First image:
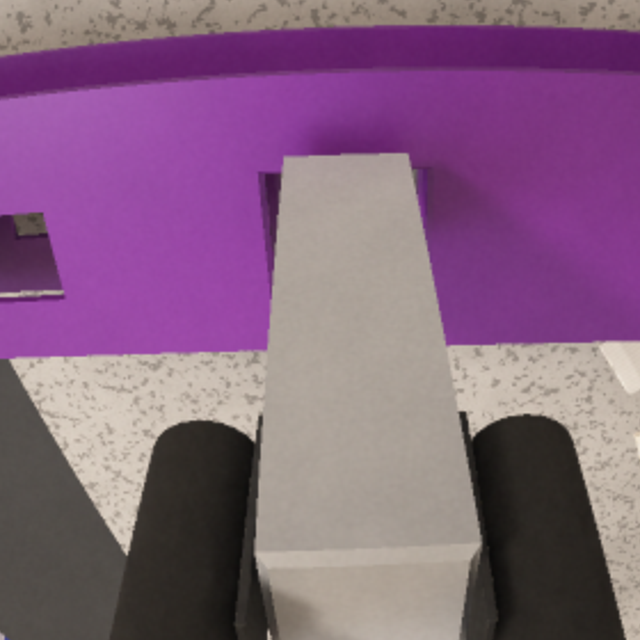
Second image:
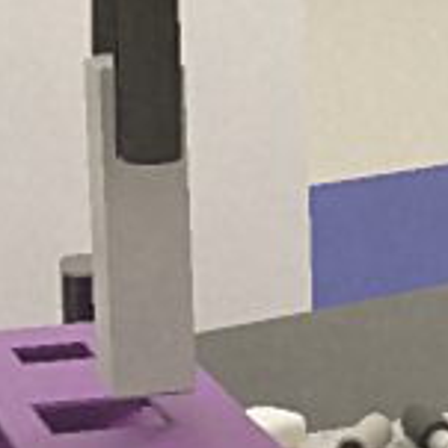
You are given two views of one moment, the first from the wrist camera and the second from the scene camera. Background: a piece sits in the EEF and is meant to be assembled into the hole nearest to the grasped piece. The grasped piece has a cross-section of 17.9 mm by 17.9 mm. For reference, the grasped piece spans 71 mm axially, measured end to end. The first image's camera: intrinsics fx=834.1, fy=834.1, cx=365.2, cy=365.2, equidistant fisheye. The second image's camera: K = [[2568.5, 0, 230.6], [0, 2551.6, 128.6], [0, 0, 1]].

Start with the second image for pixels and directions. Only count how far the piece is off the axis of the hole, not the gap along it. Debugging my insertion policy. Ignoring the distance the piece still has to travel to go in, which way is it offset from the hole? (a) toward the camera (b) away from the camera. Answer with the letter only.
b

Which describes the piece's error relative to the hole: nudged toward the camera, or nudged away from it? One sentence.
It's nudged away from the camera.

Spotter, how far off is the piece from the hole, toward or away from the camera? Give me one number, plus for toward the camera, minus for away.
-1.8 mm

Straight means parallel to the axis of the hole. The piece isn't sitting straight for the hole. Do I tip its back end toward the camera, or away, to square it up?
Away

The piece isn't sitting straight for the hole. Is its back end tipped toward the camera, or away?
Toward

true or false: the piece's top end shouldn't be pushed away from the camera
false

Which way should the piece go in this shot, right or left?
It should go left.
